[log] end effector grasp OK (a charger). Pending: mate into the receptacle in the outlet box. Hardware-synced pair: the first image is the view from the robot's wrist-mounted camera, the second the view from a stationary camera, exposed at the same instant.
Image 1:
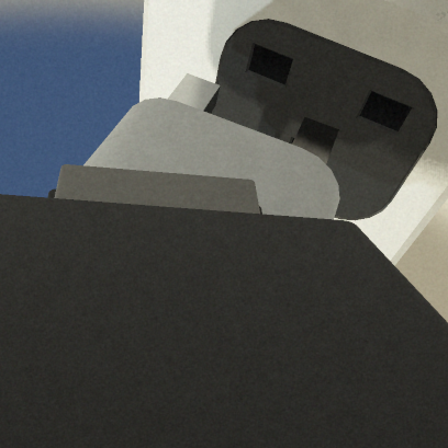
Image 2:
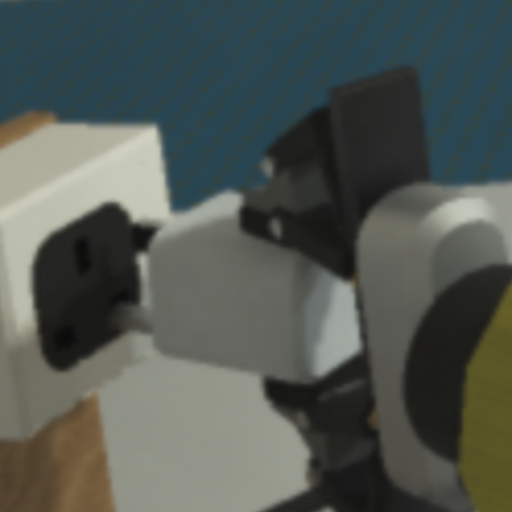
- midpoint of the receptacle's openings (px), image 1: (309, 132)
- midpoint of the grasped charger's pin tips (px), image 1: (246, 153)
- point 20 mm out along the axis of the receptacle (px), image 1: (271, 199)
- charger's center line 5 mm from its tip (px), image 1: (238, 168)
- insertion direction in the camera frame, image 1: [0.44, -0.76, 0.48]
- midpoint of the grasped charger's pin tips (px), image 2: (138, 262)
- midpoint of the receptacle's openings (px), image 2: (88, 285)
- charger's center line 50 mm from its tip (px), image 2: (305, 293)
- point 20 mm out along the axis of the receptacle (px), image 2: (156, 288)
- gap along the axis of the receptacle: 8.9 mm
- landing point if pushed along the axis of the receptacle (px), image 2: (108, 260)
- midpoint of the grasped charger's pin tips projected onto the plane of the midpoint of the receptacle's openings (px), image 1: (263, 126)
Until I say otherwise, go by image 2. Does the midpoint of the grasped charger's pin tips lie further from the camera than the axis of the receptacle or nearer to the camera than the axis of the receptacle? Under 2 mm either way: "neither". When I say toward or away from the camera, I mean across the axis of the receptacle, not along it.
further
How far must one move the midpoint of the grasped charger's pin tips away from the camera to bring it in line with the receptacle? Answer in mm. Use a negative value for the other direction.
-7.0
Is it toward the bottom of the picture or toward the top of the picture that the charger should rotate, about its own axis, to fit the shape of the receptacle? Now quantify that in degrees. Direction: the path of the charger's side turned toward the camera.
0.0 degrees
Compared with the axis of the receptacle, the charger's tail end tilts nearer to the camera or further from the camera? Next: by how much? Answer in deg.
nearer, 1.3 degrees
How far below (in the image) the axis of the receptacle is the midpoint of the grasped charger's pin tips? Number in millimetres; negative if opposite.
-6.2
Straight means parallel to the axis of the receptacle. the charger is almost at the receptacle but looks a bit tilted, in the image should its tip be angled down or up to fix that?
its tip should be angled down.
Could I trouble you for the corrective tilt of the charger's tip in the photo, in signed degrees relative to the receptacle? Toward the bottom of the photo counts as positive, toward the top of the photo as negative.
+6.9°
